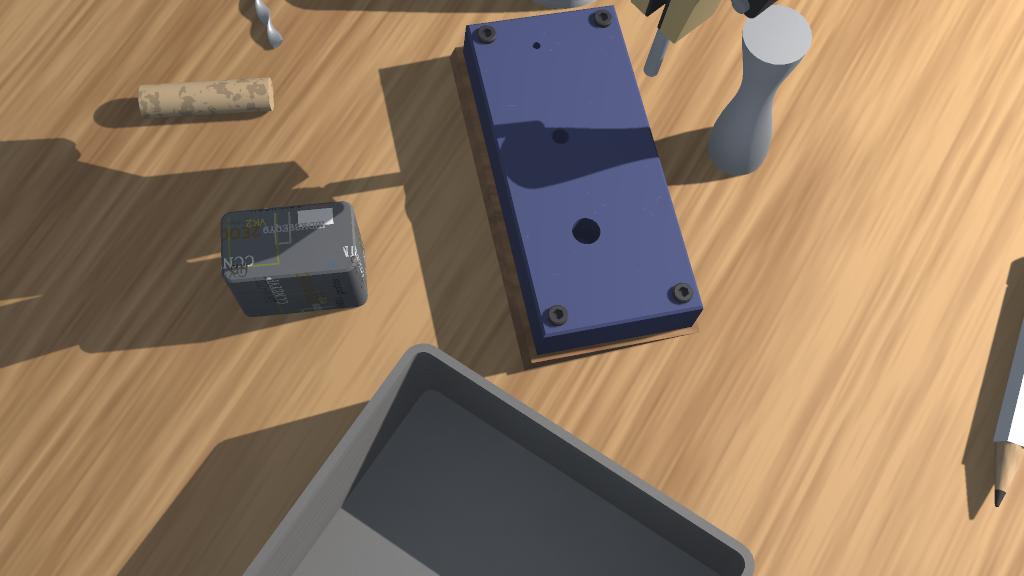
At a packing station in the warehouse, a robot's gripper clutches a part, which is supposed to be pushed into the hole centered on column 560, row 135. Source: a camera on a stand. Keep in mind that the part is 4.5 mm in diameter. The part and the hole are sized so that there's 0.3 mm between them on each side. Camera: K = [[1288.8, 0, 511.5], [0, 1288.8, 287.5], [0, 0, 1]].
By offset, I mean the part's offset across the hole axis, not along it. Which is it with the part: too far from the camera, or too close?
Too far from the camera, 15 mm.
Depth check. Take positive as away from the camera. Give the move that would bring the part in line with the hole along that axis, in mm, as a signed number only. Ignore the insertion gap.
-15
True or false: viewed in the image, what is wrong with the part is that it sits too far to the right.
True
